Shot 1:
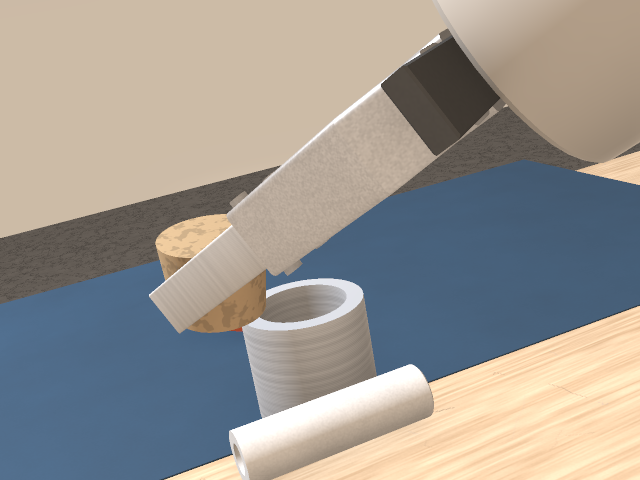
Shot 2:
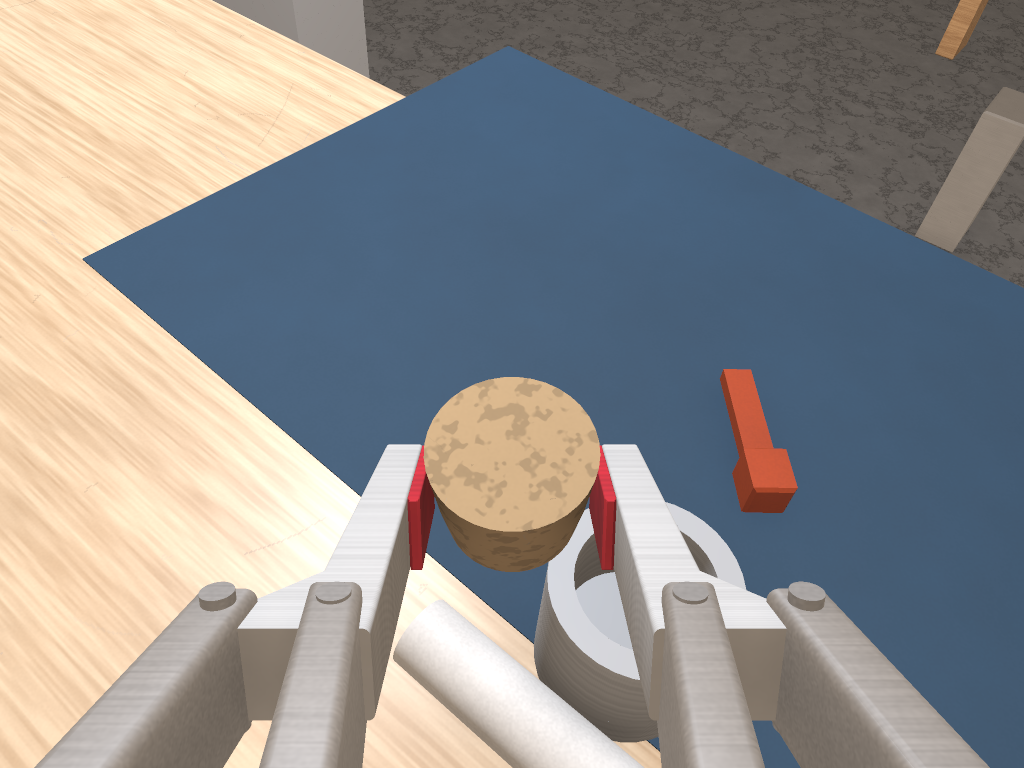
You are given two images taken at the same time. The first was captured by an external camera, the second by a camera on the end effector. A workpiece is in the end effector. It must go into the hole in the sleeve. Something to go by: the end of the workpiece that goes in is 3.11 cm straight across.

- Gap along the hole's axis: 11 mm
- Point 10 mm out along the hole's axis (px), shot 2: (655, 559)

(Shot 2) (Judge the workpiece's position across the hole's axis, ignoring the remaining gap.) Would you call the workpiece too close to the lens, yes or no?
No
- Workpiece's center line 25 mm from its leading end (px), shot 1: (210, 237)
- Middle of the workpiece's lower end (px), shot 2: (511, 509)
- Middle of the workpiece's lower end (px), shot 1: (221, 309)
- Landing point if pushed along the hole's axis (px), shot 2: (509, 534)
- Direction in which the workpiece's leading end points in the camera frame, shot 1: [0.09, 0.91, 0.40]
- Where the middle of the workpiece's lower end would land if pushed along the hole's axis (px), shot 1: (228, 339)

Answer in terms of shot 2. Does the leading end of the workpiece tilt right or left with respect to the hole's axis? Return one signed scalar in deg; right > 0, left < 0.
1.3

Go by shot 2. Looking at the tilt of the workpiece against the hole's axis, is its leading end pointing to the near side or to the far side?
Far side

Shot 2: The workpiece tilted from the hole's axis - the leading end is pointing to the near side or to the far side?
Far side
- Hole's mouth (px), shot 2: (646, 582)
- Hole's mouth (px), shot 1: (301, 302)

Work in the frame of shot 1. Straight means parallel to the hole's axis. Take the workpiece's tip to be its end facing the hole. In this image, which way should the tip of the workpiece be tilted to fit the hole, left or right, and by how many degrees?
Right, 3.6 degrees

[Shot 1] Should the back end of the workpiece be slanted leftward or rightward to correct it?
It should be slanted leftward.
